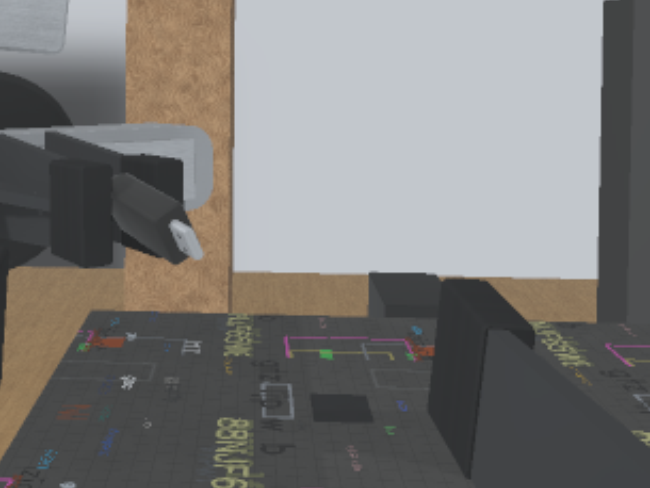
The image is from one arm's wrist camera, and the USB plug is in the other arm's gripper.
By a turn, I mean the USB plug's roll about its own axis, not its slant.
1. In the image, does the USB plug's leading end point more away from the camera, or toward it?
Toward
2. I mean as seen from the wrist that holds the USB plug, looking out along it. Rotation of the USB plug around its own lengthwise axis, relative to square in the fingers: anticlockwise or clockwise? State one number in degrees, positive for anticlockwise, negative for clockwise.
-28.6
